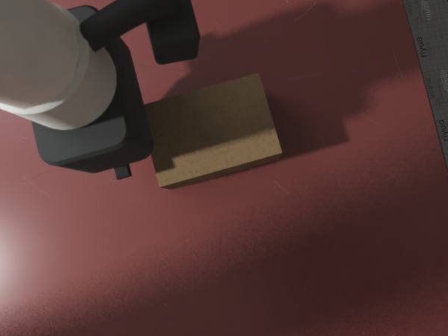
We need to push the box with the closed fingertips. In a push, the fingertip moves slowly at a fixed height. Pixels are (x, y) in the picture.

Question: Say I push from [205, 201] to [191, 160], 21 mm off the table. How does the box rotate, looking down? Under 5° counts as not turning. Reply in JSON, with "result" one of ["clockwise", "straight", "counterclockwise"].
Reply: {"result": "clockwise"}
